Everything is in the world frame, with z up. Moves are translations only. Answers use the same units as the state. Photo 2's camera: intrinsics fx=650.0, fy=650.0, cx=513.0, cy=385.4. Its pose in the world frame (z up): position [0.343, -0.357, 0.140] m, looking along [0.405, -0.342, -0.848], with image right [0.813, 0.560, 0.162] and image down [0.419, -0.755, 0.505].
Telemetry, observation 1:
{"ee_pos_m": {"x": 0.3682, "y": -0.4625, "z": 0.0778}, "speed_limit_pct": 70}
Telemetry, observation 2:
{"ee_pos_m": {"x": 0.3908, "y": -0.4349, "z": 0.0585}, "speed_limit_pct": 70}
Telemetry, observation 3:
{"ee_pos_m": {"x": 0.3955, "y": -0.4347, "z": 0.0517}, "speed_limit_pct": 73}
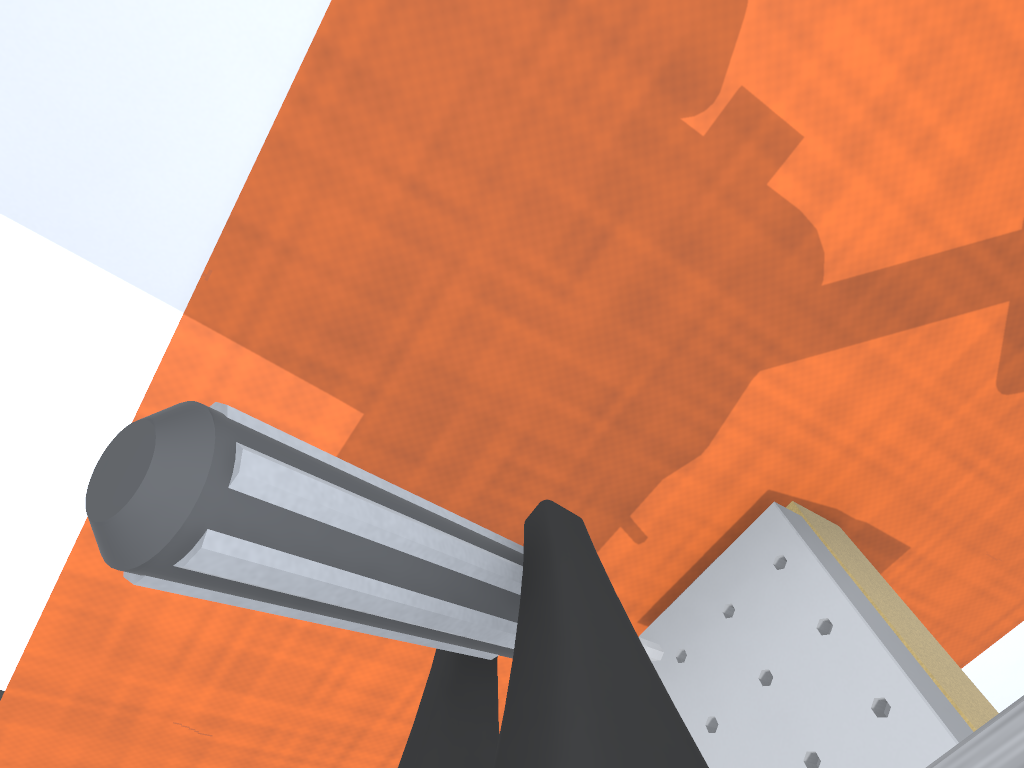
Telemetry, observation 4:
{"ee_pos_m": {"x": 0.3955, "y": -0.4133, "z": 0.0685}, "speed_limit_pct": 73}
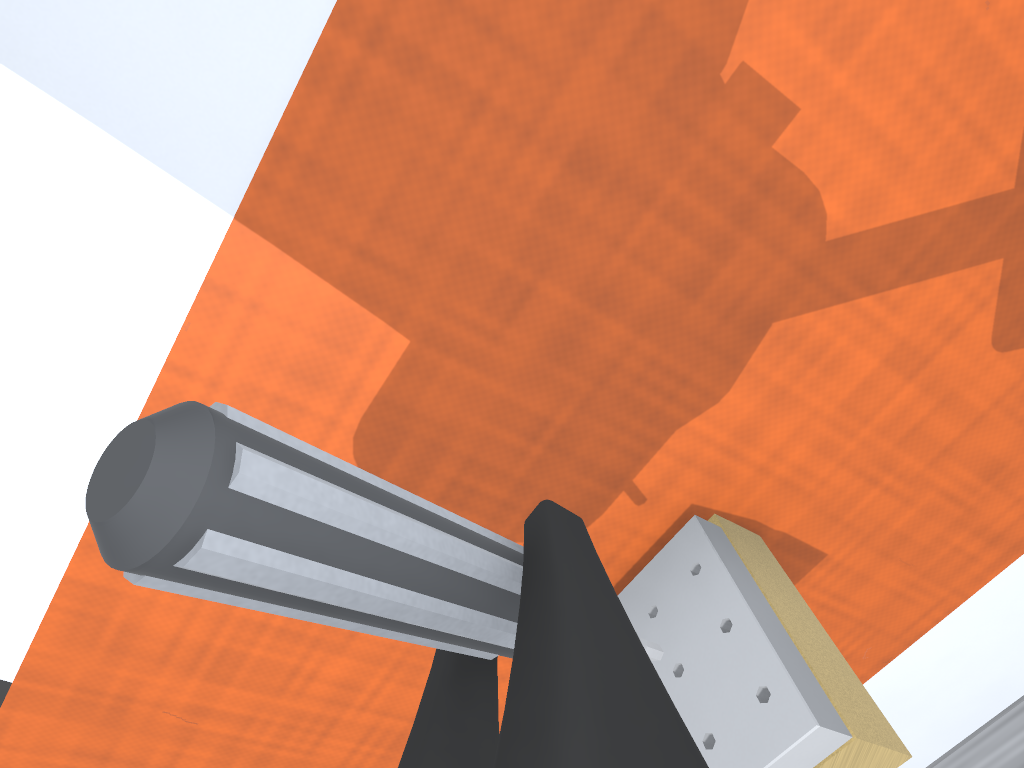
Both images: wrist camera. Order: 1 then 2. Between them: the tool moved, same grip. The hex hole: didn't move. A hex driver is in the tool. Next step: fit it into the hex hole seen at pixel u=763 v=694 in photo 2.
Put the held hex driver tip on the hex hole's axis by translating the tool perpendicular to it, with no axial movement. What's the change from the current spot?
{"x": 0.0000, "y": 0.0017, "z": 0.0033}
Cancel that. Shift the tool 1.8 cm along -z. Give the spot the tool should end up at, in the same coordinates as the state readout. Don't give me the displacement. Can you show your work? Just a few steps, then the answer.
Now at {"x": 0.3955, "y": -0.4133, "z": 0.0685}
Move by {"x": 0.0000, "y": 0.0000, "z": -0.0180}
x: 0.3955 + 0.0000 = 0.3955
y: -0.4133 + 0.0000 = -0.4133
z: 0.0685 - 0.0180 = 0.0505
=> {"x": 0.3955, "y": -0.4133, "z": 0.0505}
